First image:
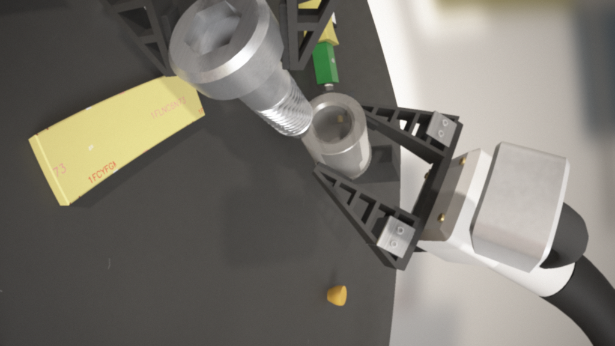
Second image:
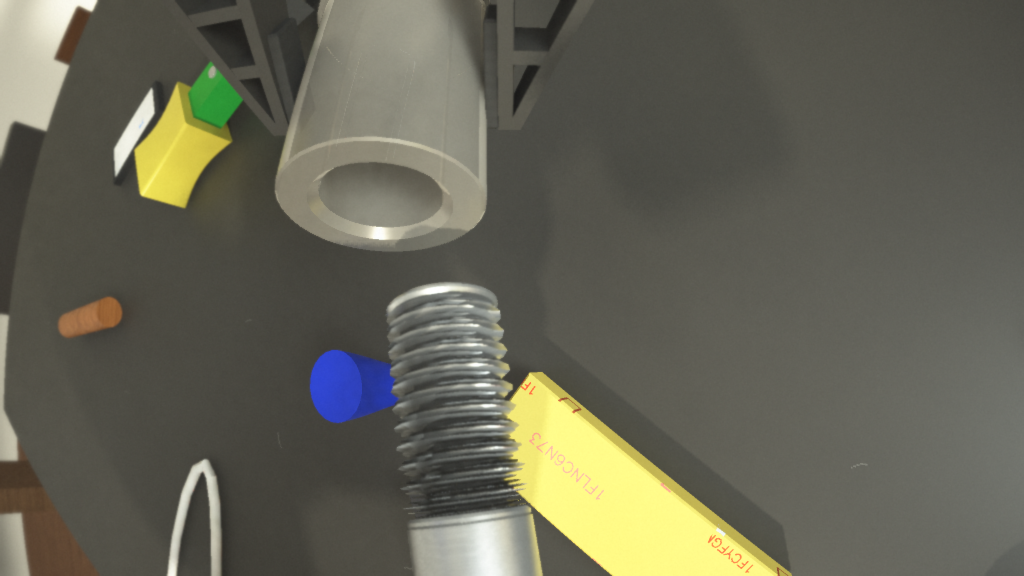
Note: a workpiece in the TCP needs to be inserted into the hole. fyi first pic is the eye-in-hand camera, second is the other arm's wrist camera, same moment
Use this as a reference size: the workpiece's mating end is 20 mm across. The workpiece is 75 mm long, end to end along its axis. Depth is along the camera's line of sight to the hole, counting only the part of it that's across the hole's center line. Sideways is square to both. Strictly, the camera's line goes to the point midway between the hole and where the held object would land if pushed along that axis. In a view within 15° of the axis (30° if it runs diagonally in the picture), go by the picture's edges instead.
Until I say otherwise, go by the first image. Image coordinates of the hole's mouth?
(331, 122)
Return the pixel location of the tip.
(293, 116)
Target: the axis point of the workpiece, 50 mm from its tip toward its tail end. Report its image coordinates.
(249, 68)
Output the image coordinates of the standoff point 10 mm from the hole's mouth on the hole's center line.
(327, 112)
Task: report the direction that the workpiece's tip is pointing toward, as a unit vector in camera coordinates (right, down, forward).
[0.24, 0.15, 0.96]
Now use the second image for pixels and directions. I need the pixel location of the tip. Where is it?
(441, 305)
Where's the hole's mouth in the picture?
(379, 205)
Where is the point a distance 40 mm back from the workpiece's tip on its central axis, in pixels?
(473, 543)
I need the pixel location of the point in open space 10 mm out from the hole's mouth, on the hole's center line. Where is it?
(373, 262)
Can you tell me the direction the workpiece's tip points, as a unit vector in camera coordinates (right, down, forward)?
[-0.15, -0.90, 0.41]
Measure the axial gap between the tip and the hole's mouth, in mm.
12.3 mm
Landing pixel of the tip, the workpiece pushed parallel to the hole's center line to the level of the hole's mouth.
(443, 241)
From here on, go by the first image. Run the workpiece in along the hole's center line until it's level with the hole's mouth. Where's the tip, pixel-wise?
(299, 127)
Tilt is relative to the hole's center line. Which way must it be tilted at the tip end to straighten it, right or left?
left
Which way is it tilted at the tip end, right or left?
right
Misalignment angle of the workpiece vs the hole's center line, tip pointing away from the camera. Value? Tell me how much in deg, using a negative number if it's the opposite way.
7
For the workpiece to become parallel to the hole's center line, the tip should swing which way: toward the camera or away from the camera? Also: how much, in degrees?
toward, 7°
